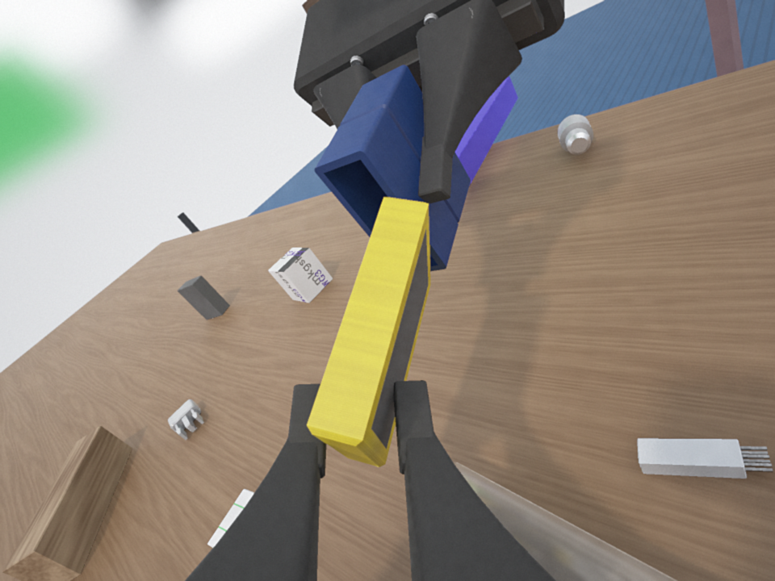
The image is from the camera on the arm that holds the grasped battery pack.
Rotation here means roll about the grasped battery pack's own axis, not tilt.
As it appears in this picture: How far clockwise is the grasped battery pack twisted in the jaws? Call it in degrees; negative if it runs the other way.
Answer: -9

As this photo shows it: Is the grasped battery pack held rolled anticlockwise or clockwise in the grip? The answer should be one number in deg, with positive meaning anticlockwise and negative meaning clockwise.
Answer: 9

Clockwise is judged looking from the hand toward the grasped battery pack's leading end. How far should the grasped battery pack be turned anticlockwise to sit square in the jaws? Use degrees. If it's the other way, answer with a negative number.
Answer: -9

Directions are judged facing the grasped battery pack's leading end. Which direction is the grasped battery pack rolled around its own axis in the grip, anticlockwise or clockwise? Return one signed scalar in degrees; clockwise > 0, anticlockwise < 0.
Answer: 9
